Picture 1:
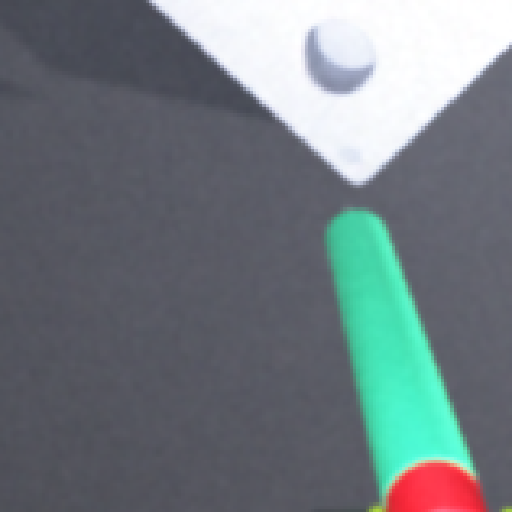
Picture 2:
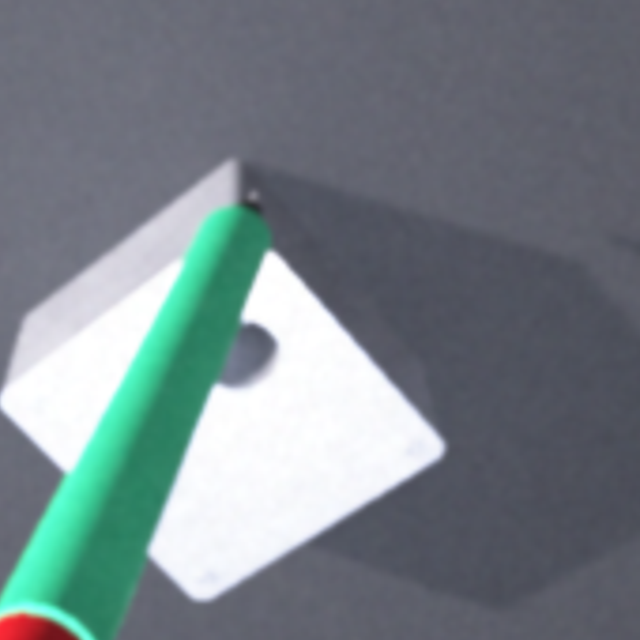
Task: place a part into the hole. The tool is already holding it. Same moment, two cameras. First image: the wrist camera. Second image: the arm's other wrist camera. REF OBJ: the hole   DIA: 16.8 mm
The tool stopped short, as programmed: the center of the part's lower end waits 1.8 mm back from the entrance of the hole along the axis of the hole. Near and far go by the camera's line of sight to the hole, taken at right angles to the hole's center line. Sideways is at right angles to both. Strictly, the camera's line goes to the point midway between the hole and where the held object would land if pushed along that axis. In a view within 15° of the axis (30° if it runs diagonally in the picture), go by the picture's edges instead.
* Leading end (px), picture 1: (348, 211)
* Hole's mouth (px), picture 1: (336, 58)
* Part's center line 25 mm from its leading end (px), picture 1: (358, 244)
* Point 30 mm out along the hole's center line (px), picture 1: (320, 86)
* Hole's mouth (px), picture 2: (240, 356)
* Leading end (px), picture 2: (254, 197)
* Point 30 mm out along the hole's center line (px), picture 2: (241, 435)
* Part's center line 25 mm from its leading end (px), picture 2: (230, 249)
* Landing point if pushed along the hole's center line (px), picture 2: (254, 193)
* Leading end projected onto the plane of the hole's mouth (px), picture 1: (349, 208)

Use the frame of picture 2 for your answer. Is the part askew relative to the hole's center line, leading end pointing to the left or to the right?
Right

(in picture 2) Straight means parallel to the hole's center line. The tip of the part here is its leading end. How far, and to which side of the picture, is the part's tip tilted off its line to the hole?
11° to the right

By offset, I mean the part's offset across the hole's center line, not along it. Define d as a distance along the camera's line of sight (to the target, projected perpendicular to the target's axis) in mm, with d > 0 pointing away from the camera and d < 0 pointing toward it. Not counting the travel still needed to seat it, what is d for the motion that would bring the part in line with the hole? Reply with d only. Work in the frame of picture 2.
35.7

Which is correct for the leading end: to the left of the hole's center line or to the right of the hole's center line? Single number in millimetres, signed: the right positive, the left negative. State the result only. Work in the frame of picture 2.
3.6
